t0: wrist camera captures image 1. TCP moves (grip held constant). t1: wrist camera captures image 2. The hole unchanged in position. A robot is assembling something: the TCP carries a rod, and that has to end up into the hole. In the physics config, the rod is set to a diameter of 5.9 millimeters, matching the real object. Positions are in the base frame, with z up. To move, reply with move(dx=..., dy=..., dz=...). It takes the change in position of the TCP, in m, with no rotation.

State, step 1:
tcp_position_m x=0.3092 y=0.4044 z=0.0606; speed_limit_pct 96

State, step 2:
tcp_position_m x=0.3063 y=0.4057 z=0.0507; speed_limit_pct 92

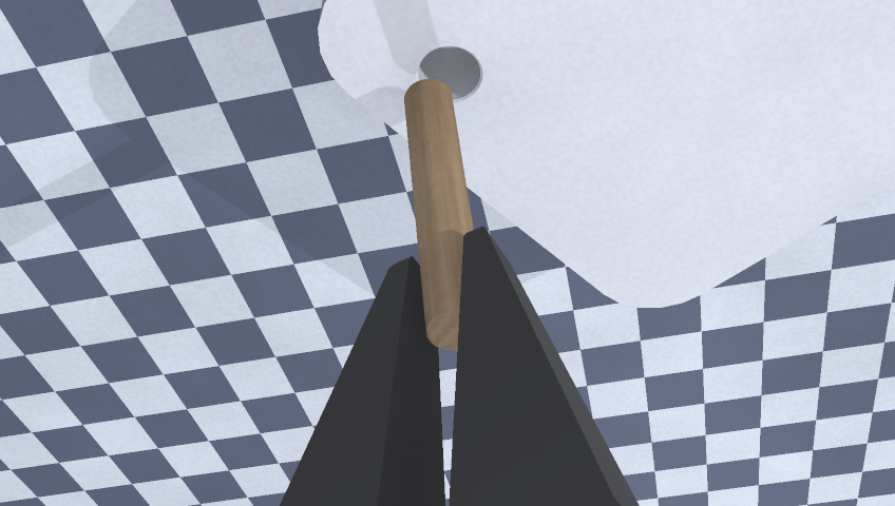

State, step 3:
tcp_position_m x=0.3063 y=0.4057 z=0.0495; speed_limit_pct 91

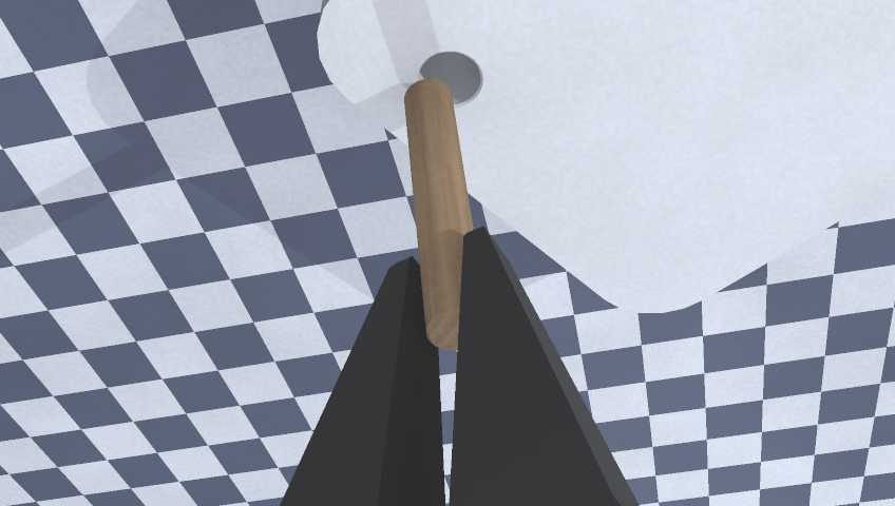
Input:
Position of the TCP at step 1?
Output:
x=0.3092 y=0.4044 z=0.0606
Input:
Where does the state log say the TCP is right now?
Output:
x=0.3063 y=0.4057 z=0.0495
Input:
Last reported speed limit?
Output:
91%
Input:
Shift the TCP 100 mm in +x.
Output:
move(dx=0.1000, dy=0.0000, dz=0.0000)
